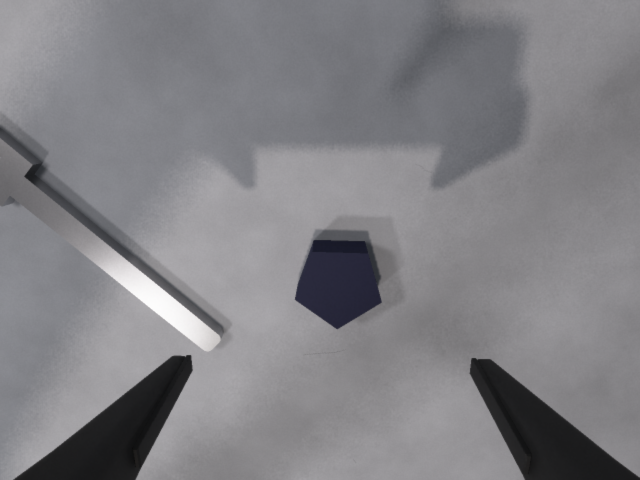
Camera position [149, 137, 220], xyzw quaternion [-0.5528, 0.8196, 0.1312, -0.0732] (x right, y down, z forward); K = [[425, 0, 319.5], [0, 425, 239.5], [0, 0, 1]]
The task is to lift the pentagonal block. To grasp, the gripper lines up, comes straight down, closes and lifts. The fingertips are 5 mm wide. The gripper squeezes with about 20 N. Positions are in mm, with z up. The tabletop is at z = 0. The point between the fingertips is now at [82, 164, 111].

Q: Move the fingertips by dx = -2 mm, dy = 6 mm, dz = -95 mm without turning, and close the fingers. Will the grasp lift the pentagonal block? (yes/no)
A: yes

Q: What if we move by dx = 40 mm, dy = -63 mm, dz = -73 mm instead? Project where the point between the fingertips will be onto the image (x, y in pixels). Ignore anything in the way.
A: [435, 136]

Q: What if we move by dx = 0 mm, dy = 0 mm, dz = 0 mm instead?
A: [330, 363]

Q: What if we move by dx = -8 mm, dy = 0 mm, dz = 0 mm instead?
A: [339, 387]

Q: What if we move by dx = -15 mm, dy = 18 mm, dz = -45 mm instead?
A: [302, 344]
